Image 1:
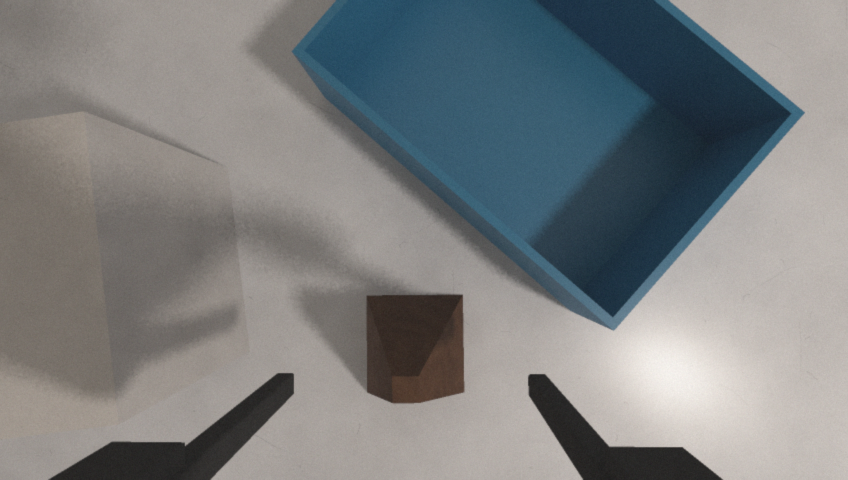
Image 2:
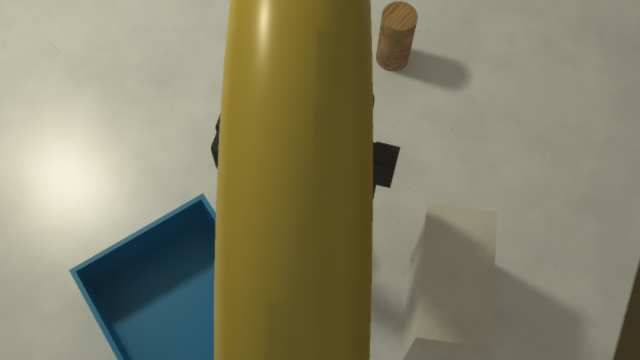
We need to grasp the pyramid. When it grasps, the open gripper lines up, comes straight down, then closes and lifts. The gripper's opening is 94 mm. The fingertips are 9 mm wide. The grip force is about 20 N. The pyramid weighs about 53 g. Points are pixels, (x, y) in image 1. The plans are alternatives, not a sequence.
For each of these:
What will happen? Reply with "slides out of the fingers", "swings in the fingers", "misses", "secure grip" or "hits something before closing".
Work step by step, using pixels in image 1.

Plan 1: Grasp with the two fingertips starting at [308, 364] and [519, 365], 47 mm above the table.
Way in: clear.
The fingers overlap it by 25 mm from their tips.
Width at the pads: 24 mm
Once gripped, the pads press on it about 15° from head-on.
Weight: about 53 g
Center of mass: [412, 354], 2 mm horizontally from the middle of where it's gripped
The pads can hold that.
Answer: secure grip

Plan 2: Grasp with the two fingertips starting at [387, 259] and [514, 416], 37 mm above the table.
Way in: clear.
The fingers overlap it by 11 mm from their tips.
They meet a corner or a slope.
That's too steep for friction to hold.
Answer: slides out of the fingers

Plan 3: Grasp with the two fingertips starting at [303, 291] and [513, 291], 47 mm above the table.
Way in: clear.
Between the pads: nothing. They close 17 mm to the side of it.
Answer: misses
